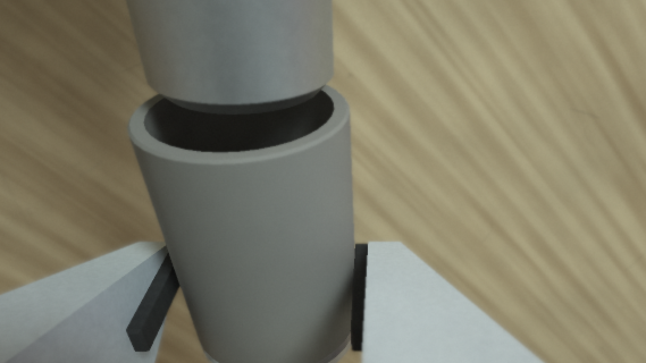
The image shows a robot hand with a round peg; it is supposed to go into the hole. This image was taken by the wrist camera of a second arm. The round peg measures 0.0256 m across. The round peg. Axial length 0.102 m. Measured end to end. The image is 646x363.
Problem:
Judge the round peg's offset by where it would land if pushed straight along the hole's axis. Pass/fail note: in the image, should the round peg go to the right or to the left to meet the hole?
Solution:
To the left
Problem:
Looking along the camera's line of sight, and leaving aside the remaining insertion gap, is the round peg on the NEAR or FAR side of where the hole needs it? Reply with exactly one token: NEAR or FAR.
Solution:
FAR
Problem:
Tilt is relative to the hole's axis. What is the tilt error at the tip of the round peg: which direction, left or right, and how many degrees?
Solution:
Left, 2°
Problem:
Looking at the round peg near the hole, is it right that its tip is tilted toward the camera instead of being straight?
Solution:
Yes
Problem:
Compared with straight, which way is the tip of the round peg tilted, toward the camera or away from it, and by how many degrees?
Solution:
Toward the camera, 2°
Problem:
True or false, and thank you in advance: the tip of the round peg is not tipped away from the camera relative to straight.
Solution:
True
